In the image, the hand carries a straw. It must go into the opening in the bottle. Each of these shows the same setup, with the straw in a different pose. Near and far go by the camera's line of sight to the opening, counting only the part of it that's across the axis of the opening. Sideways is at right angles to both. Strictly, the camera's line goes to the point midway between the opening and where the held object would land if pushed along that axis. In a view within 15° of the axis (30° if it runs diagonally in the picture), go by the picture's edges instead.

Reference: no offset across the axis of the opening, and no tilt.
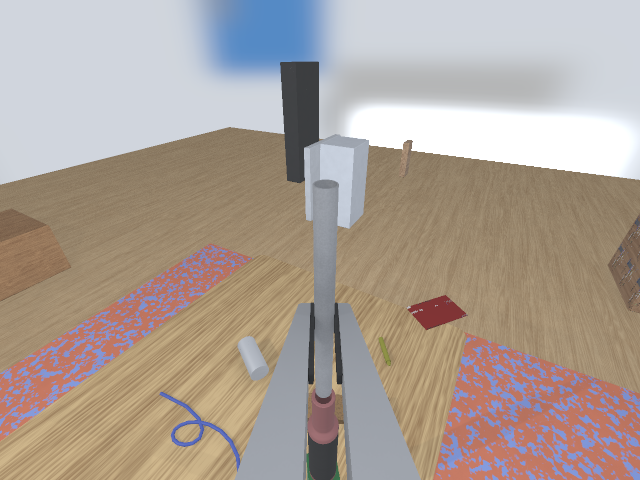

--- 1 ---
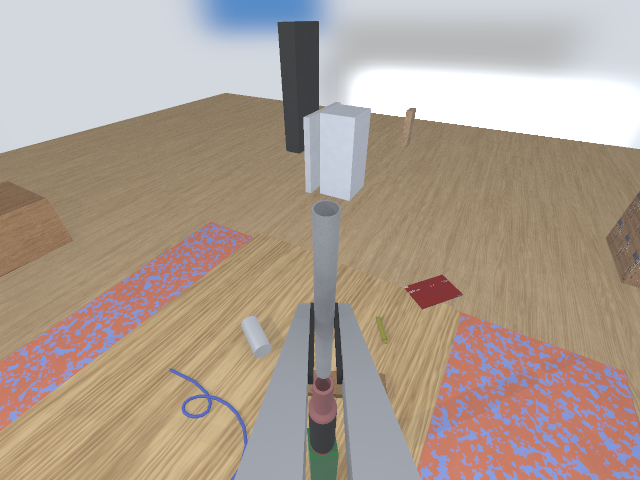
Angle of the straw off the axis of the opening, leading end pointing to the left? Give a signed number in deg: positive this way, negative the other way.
0

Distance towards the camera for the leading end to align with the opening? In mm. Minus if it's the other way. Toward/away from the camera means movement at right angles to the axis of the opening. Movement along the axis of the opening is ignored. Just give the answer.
+1.6
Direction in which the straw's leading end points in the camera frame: [0.00, 0.72, 0.69]

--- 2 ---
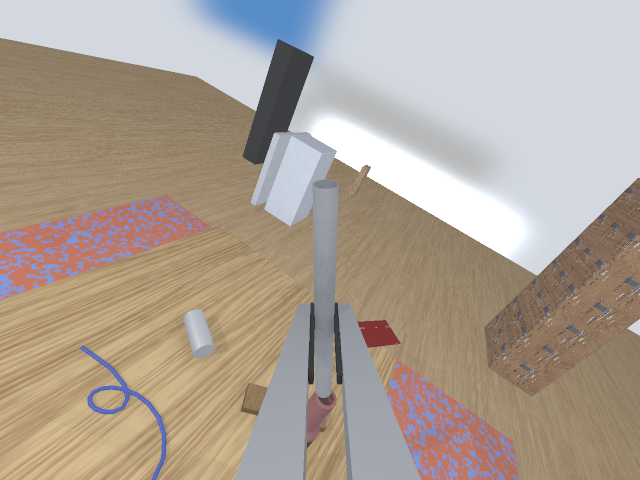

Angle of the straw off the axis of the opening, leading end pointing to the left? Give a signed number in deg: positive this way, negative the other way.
-19

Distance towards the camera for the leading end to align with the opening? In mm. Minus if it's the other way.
-2.8
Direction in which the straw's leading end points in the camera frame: [0.00, 0.85, 0.52]

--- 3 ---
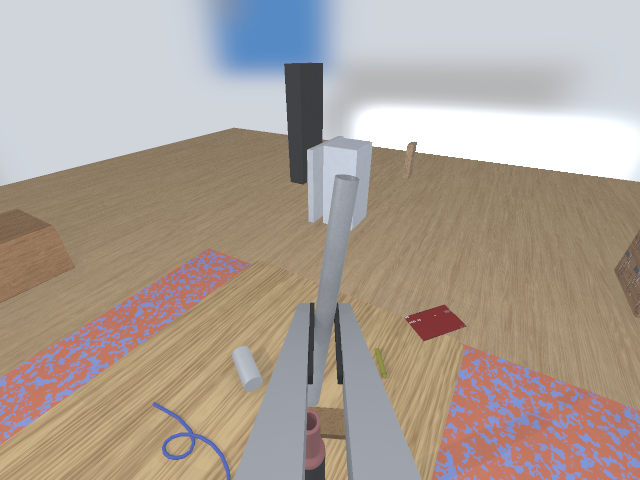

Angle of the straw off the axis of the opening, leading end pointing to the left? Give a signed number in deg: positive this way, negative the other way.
+7

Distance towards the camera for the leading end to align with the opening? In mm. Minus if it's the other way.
+4.4
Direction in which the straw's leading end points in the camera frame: [-0.12, 0.90, 0.42]

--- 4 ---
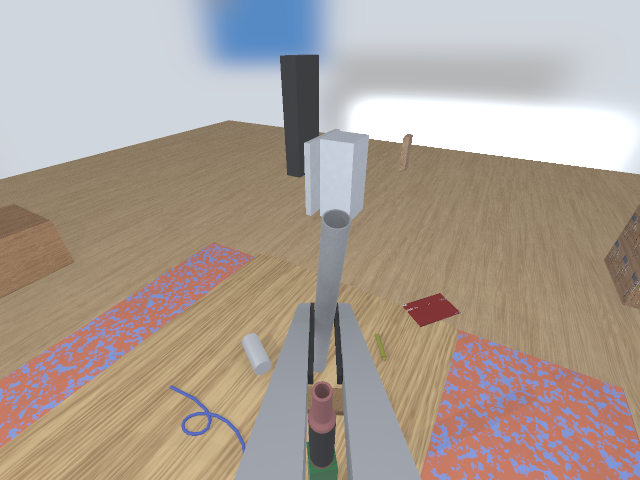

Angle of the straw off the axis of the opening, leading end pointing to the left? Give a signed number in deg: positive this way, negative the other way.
+3

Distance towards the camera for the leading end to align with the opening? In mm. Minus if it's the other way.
+2.9
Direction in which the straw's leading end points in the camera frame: [-0.05, 0.67, 0.74]

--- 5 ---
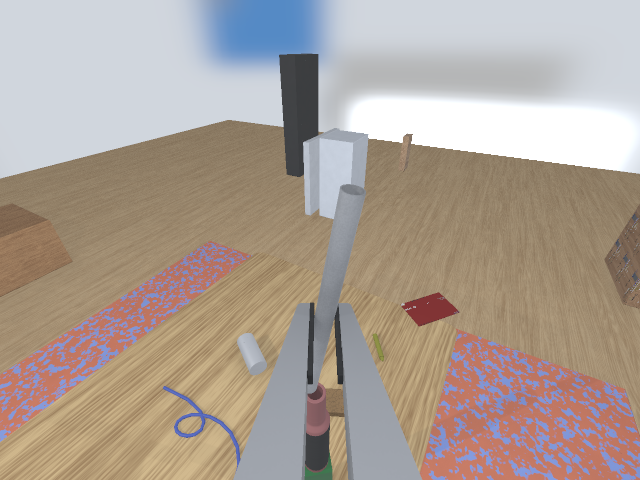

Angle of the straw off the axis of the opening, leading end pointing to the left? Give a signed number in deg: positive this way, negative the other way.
+8

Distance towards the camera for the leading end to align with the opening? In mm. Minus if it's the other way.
-7.5
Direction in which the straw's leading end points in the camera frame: [-0.14, 0.82, 0.55]

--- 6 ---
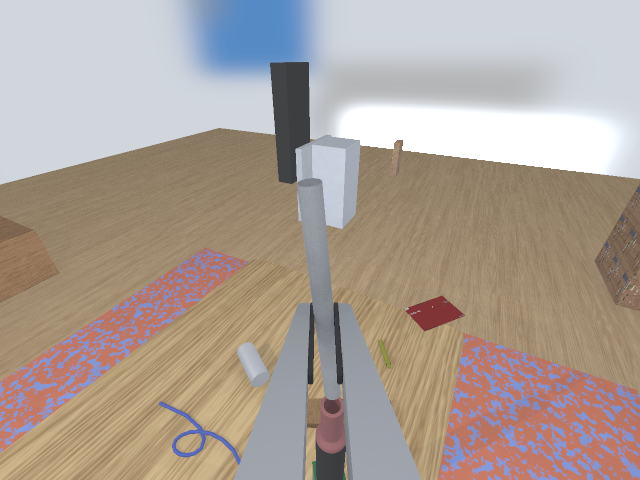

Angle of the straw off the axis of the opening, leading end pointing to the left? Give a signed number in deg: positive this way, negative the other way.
-5

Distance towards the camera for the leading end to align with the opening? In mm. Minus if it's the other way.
+1.9
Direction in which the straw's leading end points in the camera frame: [0.09, 0.86, 0.50]
